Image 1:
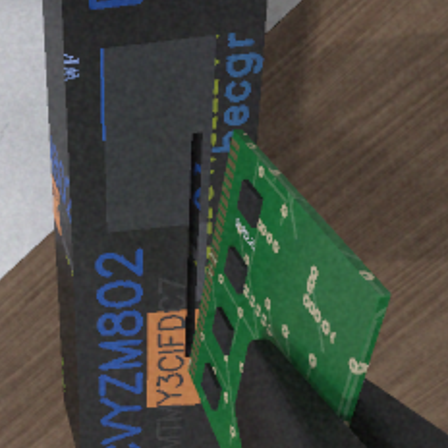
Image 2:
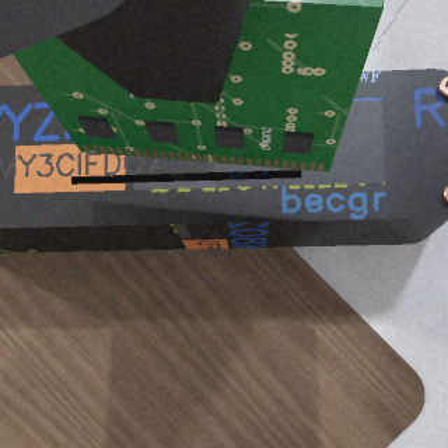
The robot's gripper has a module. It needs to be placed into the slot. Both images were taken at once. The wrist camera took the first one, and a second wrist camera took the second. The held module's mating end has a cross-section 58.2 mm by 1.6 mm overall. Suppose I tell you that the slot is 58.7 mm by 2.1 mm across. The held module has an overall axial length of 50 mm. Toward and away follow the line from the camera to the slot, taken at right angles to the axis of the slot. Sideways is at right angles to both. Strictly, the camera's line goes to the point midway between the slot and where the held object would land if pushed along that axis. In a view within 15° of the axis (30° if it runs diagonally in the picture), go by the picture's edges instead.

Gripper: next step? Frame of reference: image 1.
Tilt the module's back end 2 deg to the right, pivoting on its leading end. Turn it 7 deg anticlockwise, as seen from its back end. Move the module 2.7 mm to the left and 5.0 mm away from the viewer. Then slide it straight in.
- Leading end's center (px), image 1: (212, 259)
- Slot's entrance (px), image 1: (192, 253)
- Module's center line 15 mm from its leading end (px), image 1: (239, 305)
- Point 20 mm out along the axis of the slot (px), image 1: (228, 310)
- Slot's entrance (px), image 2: (185, 177)
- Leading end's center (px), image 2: (203, 159)
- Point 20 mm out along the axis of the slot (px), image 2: (172, 141)
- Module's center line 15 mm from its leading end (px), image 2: (196, 125)
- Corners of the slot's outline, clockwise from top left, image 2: (73, 176), (299, 169), (300, 178), (73, 184)
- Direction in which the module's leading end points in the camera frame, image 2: [0.06, 0.12, 0.99]
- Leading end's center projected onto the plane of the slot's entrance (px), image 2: (207, 176)
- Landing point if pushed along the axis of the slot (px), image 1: (194, 231)
